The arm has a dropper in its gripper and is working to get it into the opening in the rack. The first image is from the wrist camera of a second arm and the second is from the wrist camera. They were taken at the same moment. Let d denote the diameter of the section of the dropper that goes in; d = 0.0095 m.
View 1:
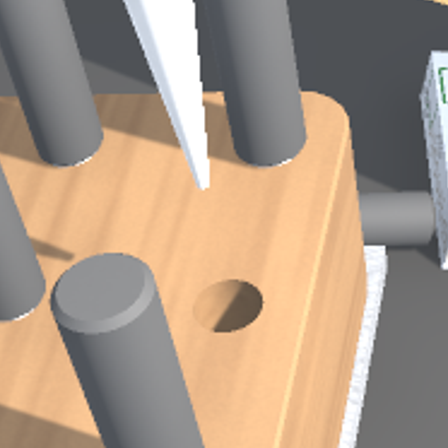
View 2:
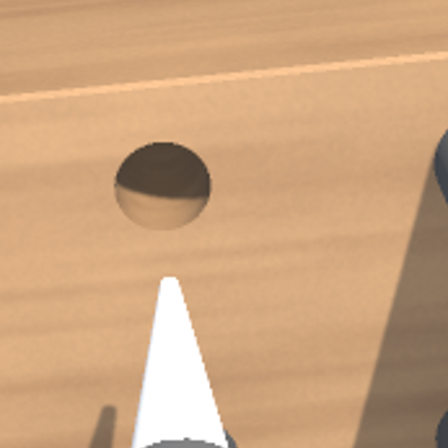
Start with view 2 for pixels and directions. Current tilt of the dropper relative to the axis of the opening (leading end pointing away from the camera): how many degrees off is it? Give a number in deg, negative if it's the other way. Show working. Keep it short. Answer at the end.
If it were straight, the dropper would be seen about 27° from end-on
It's seen about 27° from end-on
Its rear end leans 27 - 27 = 0°
Answer: 0
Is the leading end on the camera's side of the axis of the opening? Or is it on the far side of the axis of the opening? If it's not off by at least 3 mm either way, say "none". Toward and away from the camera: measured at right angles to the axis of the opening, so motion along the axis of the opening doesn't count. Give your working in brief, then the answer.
View 2: leading end at (169, 285), opening at (162, 187)
View 1: leading end at (203, 184), opening at (227, 305)
Let g be the gap along the axis, d the offset away from view 2's camera, and s the offset to the right in view 2
s ≈ 0.1 mm
In view 2 it looks 9.9 mm out along the axis: 0.4 g + 0.92 d = 9.9
In view 1 it looks 17.7 mm out along the axis: 0.68 g + 0.29 d - 0.67 s = 17.7
Solving: g = 26.4 mm, d = -0.7 mm
Answer: none
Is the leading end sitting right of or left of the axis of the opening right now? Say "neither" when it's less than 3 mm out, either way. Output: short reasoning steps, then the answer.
Leading end at (169, 285), opening at (162, 187)
Gap along the axis ≈ 26.3 mm
Pushed straight in, it lands at (162, 181)
Its miss has a component of 0.6 px right
Scale that way ≈ 8.65 px/mm
Offset = 0.6 / 8.65 = 0.1 mm
Answer: neither
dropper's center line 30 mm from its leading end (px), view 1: (161, 9)
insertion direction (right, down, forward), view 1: [0.25, 0.63, 0.73]
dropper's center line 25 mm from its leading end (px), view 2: (177, 417)
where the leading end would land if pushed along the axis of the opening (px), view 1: (232, 306)
